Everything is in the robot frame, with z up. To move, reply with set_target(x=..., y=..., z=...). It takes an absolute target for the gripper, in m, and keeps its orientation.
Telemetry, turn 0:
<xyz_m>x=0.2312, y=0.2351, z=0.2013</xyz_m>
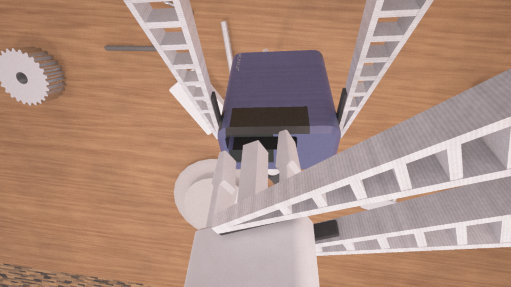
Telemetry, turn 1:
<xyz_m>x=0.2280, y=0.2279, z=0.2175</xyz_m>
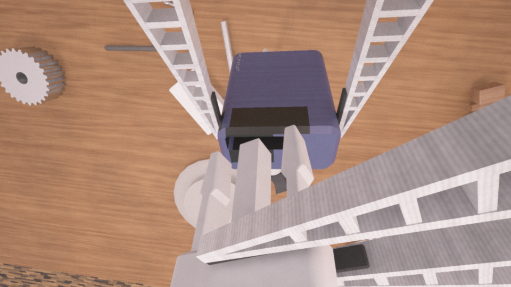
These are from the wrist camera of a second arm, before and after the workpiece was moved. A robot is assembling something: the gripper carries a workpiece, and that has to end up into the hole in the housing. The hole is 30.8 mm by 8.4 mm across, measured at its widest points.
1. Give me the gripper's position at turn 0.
x=0.2312, y=0.2351, z=0.2013

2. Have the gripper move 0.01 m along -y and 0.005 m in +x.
set_target(x=0.2330, y=0.2179, z=0.2175)
